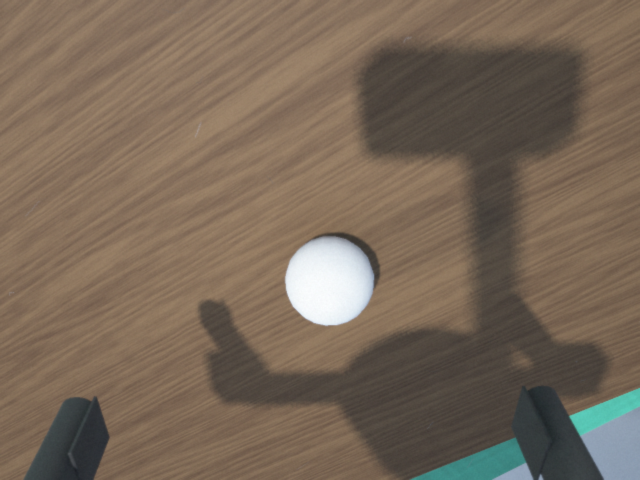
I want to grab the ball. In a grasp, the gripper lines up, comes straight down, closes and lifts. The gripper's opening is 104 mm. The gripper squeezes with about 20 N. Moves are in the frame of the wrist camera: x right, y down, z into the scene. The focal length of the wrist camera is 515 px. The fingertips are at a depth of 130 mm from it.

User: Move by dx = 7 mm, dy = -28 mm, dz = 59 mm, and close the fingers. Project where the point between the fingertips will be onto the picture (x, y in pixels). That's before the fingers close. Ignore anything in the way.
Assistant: (332, 282)

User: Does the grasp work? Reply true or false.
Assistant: true

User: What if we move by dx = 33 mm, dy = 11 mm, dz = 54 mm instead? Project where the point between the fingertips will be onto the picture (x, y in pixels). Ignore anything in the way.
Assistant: (406, 391)

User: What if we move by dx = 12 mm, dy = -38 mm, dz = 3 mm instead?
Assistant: (359, 262)
